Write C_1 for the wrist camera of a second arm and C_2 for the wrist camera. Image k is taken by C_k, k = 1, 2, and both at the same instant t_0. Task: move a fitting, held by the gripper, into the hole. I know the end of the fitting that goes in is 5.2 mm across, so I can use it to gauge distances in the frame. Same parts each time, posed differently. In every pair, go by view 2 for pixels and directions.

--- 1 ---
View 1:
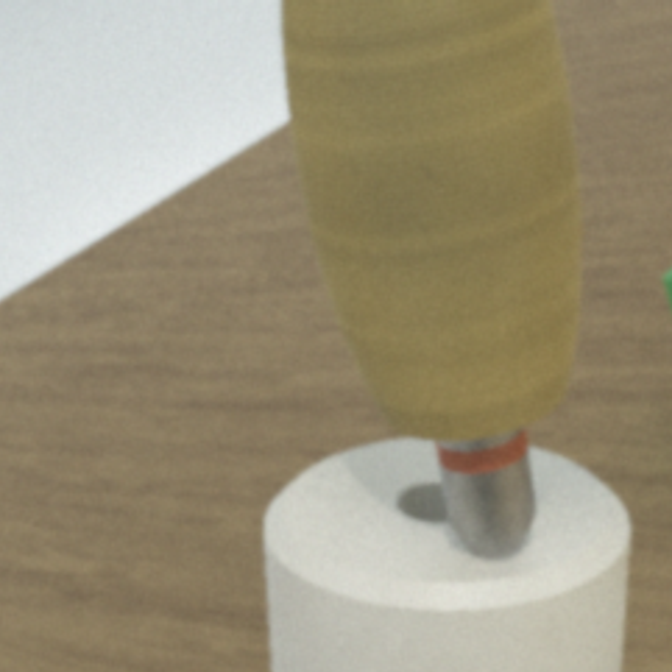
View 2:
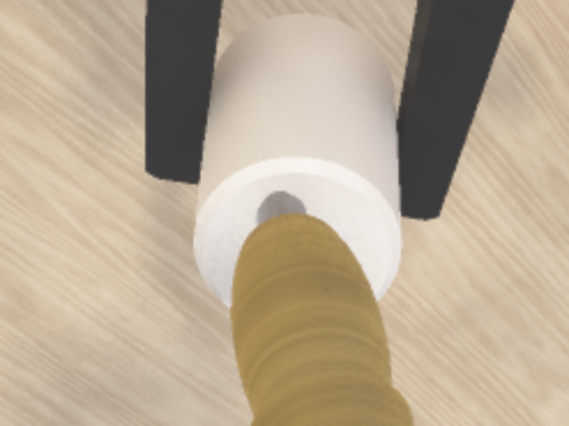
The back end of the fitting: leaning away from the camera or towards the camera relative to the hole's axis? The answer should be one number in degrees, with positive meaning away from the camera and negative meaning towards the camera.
1
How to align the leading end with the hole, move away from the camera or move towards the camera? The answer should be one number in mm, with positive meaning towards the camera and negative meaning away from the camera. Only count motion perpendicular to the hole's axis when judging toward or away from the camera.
-7.1
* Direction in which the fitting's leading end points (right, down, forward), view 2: [-0.17, -0.74, 0.65]

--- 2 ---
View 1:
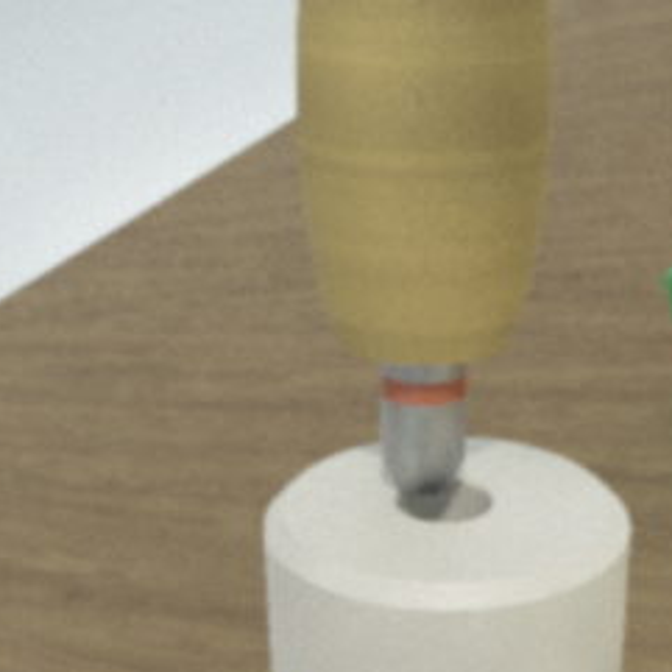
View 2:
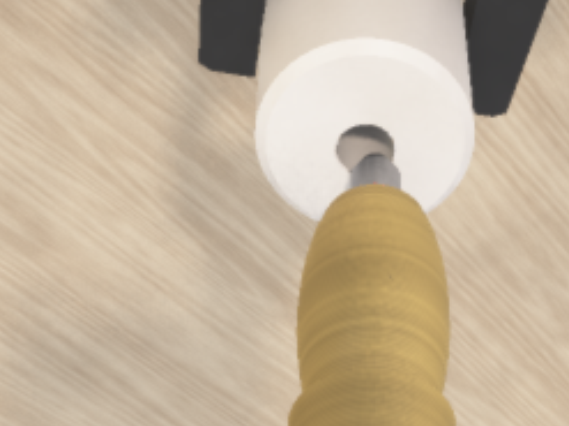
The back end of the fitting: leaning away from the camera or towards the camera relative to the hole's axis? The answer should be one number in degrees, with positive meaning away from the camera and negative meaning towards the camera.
5
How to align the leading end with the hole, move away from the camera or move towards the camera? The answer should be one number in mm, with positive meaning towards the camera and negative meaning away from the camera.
1.6
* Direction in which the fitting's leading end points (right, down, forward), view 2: [0.01, -0.81, 0.59]

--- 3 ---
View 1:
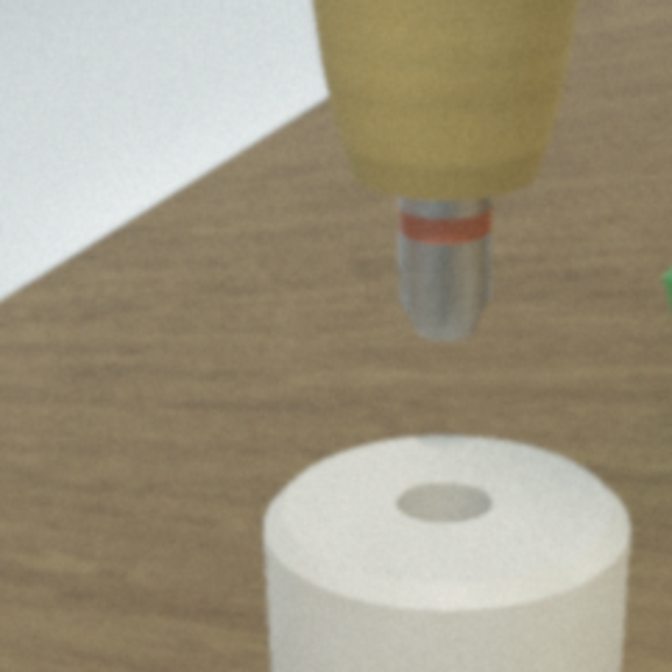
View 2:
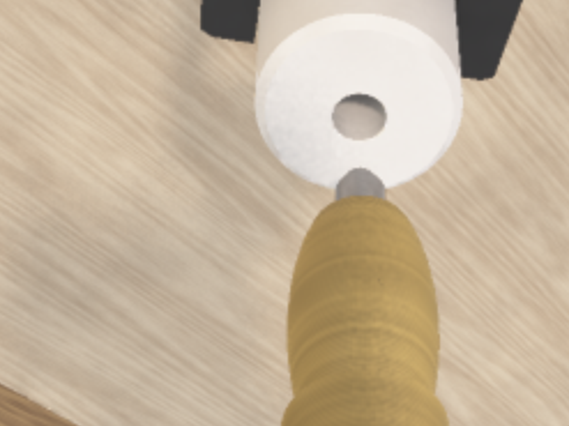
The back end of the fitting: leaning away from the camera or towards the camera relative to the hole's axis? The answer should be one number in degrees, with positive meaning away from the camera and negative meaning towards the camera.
0
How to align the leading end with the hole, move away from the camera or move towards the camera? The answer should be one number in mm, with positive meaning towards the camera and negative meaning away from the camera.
-0.1
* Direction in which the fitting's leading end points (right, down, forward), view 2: [-0.02, -0.78, 0.62]
